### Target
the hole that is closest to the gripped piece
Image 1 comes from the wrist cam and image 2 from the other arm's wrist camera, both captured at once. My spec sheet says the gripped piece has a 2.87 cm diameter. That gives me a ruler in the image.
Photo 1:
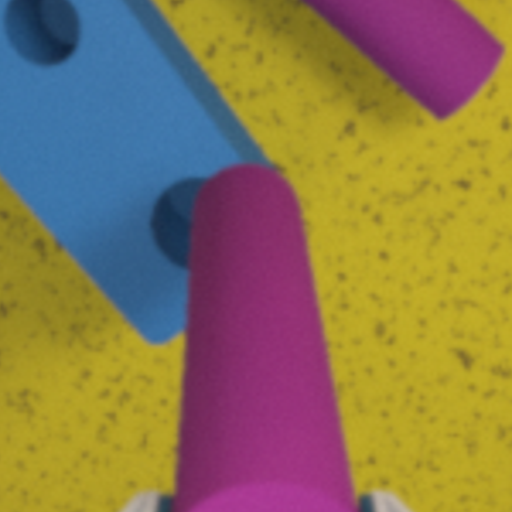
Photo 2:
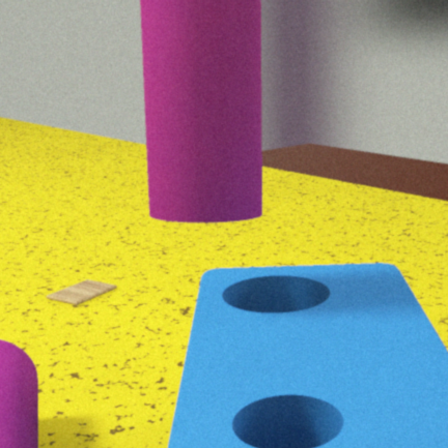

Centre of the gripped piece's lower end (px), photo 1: (247, 215)
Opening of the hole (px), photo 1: (200, 225)
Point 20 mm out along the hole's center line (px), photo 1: (195, 248)
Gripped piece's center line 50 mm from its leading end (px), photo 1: (252, 304)
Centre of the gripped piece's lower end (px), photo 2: (206, 214)
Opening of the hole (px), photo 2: (276, 293)
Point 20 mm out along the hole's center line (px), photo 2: (274, 221)
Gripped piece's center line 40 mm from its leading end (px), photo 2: (202, 52)
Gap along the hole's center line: 22 mm
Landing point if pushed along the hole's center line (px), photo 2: (211, 294)
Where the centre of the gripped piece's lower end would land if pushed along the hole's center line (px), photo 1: (248, 192)

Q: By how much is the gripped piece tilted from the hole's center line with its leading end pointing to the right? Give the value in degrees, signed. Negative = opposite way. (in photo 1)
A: -3

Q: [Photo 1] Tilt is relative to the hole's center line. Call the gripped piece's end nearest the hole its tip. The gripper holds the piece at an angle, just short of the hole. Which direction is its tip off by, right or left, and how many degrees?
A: Left, 3 degrees

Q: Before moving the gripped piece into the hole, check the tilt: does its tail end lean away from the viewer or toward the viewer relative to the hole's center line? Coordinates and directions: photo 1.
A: Away

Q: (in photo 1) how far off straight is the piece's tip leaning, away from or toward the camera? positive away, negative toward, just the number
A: -5°

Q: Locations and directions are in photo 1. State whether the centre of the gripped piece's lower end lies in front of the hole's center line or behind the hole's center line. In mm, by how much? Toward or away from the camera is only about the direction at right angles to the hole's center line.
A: In front, 12 mm

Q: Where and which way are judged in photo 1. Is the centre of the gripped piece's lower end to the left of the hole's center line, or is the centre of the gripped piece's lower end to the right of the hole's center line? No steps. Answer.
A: Right

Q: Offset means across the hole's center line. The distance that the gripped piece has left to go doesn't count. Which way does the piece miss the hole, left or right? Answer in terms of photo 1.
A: right

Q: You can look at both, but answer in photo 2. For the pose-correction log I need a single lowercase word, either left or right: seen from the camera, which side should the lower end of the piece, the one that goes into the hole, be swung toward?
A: right

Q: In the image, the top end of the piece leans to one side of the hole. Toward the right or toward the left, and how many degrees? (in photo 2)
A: Toward the right, 2°
